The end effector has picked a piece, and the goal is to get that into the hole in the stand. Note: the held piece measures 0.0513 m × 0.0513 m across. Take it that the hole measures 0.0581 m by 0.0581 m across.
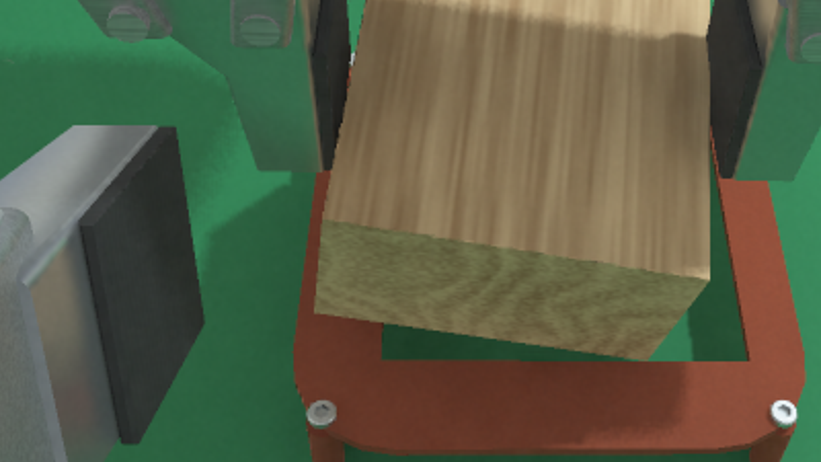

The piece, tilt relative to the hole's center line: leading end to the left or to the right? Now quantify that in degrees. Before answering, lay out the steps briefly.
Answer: Leading end at x=500, y=191
30 mm back along its center line: x=535, y=91
If it were straight, that would be at x=508, y=56
The difference has a component of 31.1 px to the right
At about 7.01 px/mm, that's 31.1 / 7.01 = 4.4 mm
Its tail end leans asin(4.4 / 30) = 8° that way, so its leading end points to the left
Answer: 8 degrees left
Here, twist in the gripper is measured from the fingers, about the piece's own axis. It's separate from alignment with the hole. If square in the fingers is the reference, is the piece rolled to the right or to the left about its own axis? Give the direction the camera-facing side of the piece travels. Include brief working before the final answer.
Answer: Across its leading end, its midline runs from x=342, y=165 to x=651, y=216
Square in the fingers, that would run from x=340, y=178 to x=650, y=203
So it's rolled about 5° to the left
Answer: left
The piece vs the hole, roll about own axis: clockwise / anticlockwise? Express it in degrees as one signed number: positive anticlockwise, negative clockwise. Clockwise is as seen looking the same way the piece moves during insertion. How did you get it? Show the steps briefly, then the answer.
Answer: Across its leading end, its midline runs from x=342, y=165 to x=651, y=216
Matched to the hole, that would run from x=340, y=176 to x=651, y=205
So it's rolled about 5° clockwise
Answer: -5
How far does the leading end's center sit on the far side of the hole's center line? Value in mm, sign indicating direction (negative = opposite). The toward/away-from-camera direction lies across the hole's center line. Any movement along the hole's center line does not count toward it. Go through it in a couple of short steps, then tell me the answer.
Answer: Leading end at x=500, y=191, hole at x=560, y=216
Gap along the axis ≈ 10.5 mm
Pushed straight in, it lands at x=497, y=231
Its miss has a component of 20.4 px nearer to the camera
Scale that way ≈ 4.54 px/mm
Offset = 20.4 / 4.54 = 4.5 mm
Answer: -4.5
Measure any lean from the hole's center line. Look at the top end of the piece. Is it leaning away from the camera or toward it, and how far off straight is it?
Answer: Toward the camera, 11 degrees
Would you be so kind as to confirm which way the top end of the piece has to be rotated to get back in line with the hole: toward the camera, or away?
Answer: Away
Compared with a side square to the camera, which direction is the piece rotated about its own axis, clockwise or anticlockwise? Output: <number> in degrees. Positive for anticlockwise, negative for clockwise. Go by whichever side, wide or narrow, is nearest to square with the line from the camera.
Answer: 12
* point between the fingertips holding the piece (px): x=529, y=115
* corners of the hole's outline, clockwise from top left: x=399, y=93, x=704, y=101, x=750, y=361, x=380, y=360
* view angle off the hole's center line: 40 degrees
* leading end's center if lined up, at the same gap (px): x=565, y=176
